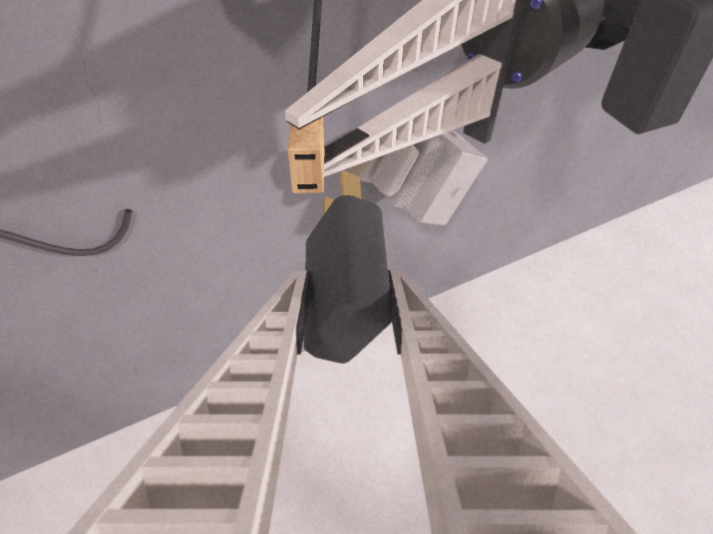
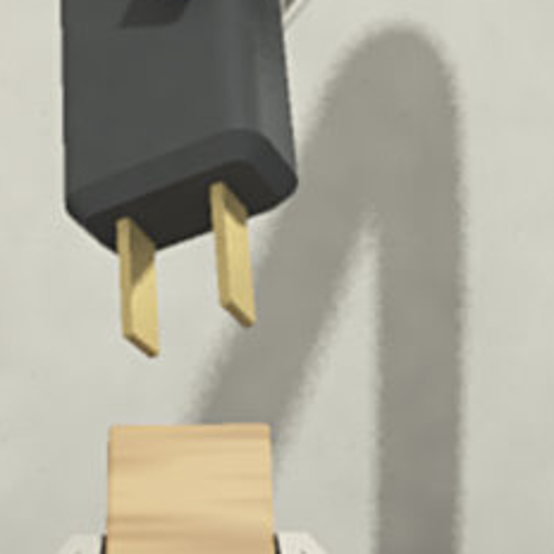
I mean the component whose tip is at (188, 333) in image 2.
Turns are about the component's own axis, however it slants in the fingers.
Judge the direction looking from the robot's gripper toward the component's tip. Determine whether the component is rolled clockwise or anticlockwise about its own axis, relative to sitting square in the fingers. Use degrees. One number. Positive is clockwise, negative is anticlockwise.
28
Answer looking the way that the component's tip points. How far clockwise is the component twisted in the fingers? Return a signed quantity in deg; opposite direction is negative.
28
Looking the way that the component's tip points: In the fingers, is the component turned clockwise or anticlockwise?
clockwise
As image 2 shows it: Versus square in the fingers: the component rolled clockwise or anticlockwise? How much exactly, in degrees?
28 degrees anticlockwise
